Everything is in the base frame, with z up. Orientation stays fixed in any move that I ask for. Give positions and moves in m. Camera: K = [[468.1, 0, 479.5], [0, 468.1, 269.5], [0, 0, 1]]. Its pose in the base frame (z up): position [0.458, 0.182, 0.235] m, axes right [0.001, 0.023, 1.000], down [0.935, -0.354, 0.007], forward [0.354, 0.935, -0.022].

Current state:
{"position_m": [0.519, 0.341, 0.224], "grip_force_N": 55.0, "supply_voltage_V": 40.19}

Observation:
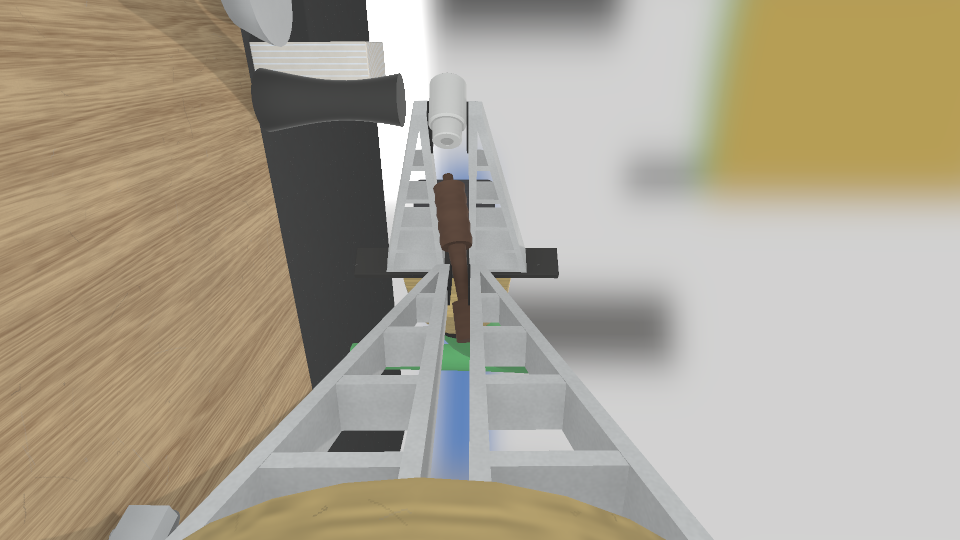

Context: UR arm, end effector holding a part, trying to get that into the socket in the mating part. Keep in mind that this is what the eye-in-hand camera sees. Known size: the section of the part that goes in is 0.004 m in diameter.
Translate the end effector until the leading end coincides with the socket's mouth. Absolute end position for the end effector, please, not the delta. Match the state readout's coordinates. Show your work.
Now at [0.519, 0.341, 0.224]
Move by [-0.014, -0.013, 0.001]
x: 0.519 - 0.014 = 0.505
y: 0.341 - 0.013 = 0.328
z: 0.224 + 0.001 = 0.225
Answer: [0.505, 0.328, 0.225]

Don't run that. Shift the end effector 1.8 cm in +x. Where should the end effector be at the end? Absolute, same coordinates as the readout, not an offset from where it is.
[0.537, 0.341, 0.224]
